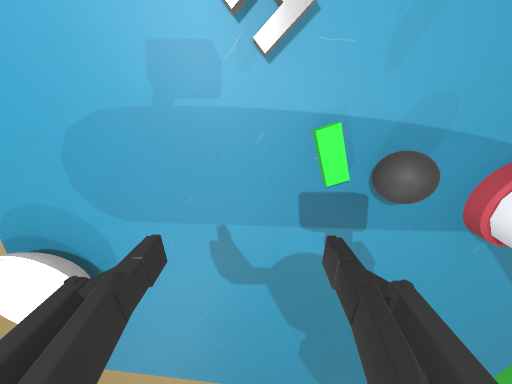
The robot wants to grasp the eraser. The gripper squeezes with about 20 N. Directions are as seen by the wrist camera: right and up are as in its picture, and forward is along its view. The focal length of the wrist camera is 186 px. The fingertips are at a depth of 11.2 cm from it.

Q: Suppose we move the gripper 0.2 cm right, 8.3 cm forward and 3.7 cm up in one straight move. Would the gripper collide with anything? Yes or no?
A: Yes

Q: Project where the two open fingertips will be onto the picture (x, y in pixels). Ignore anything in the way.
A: (205, 189) and (296, 189)

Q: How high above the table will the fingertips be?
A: -0.5 cm

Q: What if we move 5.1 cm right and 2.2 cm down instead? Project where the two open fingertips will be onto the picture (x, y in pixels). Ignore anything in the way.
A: (248, 284) and (409, 286)

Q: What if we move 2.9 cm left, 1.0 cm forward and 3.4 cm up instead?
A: (127, 192) and (273, 192)

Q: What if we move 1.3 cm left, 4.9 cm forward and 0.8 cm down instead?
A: (177, 240) and (288, 241)

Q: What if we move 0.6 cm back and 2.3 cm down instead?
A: (160, 290) and (328, 293)
